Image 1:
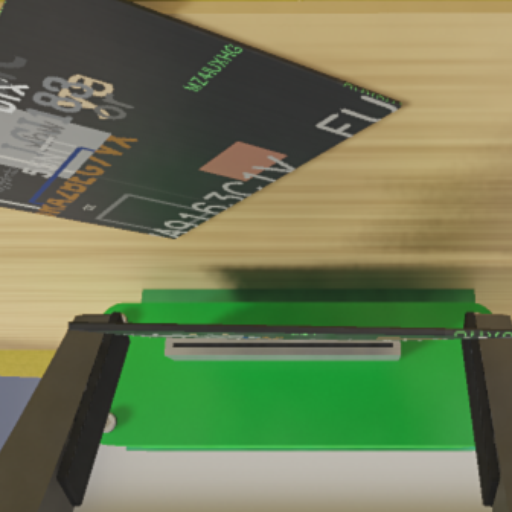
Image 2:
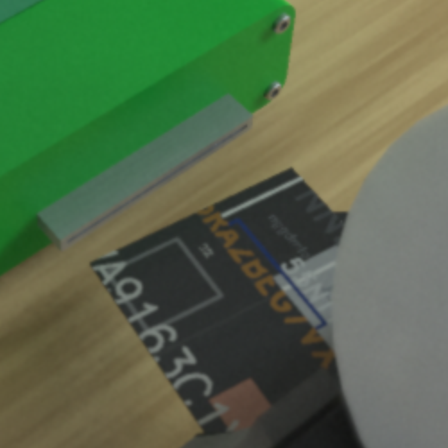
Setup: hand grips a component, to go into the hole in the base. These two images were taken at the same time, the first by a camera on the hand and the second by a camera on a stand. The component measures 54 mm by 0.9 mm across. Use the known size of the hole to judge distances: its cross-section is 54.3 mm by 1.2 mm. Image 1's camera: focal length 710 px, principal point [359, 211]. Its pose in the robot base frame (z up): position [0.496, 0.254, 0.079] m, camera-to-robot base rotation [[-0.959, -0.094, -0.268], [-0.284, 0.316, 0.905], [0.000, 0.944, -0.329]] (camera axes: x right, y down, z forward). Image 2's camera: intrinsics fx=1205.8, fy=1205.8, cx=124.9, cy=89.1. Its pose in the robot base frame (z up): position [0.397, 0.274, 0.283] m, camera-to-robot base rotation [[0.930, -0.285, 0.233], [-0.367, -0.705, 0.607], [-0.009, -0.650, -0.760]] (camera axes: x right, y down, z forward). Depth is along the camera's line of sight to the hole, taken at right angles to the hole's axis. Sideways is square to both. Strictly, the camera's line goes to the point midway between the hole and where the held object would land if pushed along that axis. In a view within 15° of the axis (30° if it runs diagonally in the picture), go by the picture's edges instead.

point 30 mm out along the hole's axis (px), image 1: [268, 323]
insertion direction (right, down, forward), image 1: [0.00, 0.33, 0.94]
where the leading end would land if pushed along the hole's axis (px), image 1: [282, 345]
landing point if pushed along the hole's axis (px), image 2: [160, 181]
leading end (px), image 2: [193, 214]
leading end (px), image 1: [277, 337]
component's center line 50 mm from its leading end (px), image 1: [293, 334]
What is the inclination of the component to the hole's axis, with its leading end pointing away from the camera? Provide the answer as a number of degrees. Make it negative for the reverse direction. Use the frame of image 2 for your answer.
12
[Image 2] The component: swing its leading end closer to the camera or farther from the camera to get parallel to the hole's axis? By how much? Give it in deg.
closer, 12 degrees
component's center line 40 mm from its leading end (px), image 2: [290, 335]
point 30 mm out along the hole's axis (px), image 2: [245, 267]
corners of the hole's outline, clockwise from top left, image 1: [177, 342], [388, 342], [388, 347], [176, 347]
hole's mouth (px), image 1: [282, 345]
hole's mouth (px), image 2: [160, 181]
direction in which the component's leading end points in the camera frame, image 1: [-0.16, 0.18, 0.97]
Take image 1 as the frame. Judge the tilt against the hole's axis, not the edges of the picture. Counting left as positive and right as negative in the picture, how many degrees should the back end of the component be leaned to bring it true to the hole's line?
9°
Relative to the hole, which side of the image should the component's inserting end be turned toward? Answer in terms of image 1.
Right
